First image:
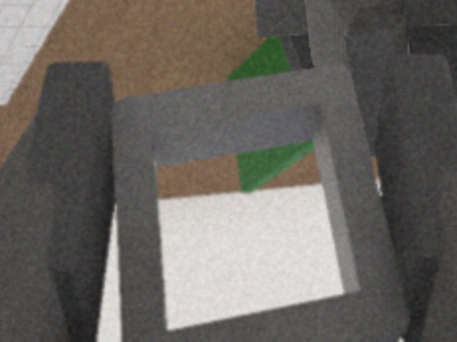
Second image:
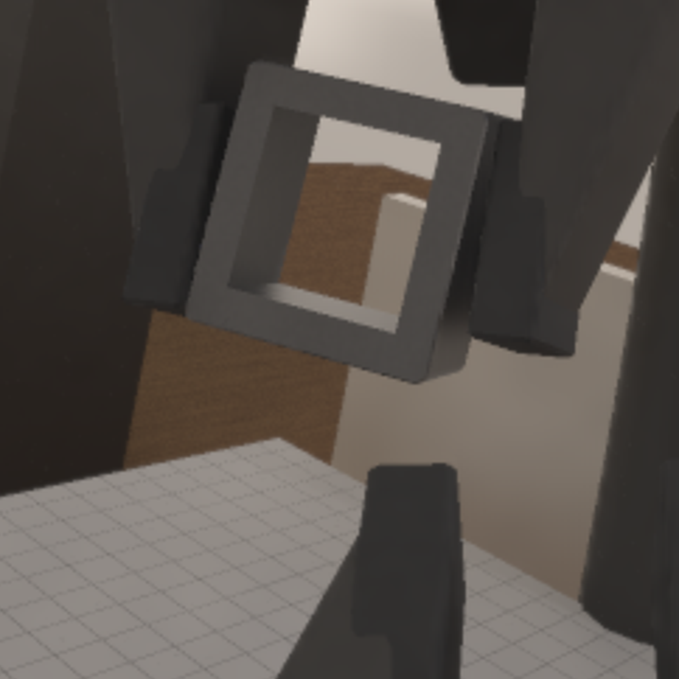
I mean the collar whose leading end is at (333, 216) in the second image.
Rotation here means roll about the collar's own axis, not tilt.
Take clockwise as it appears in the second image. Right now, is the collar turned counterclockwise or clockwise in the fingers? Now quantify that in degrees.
clockwise, 9°

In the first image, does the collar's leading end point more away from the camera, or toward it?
away

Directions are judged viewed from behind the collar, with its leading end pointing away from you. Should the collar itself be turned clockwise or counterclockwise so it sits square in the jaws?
clockwise

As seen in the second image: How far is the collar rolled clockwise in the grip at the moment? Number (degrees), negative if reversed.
9
